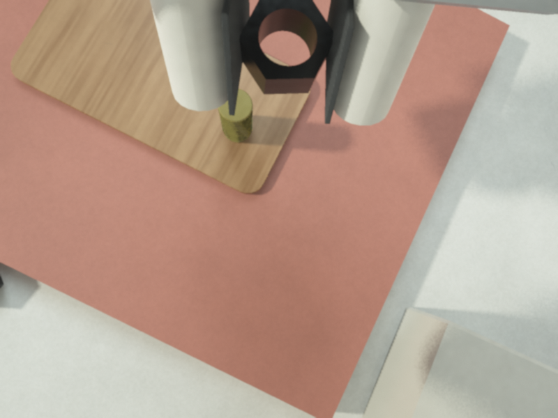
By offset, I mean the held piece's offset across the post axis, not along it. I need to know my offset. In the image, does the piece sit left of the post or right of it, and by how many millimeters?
Right of it, 9 mm
